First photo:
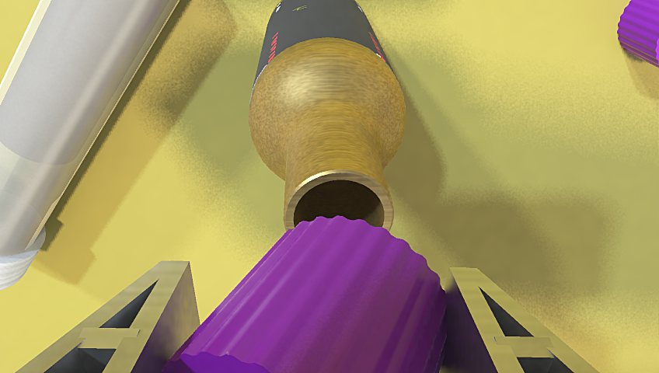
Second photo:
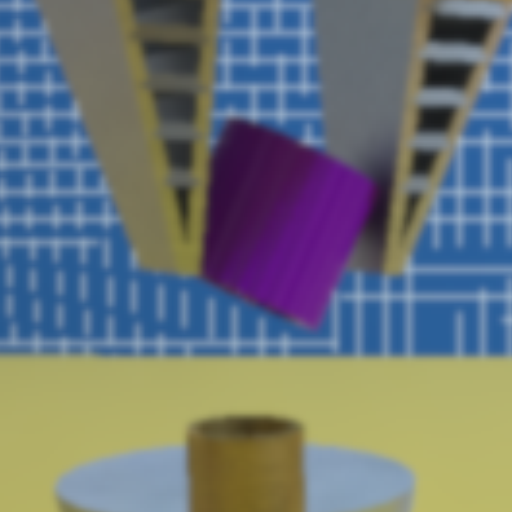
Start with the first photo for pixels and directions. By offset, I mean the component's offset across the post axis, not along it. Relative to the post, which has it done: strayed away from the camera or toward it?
toward
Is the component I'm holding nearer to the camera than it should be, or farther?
It's nearer than it should be.
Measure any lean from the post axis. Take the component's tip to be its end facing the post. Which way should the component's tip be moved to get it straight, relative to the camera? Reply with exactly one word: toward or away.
toward
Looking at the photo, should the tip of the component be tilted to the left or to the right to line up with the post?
To the left.
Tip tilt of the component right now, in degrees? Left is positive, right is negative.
-27°
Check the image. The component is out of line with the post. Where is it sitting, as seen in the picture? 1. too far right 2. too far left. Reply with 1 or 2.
1
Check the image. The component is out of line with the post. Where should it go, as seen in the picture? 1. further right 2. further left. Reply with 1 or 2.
2
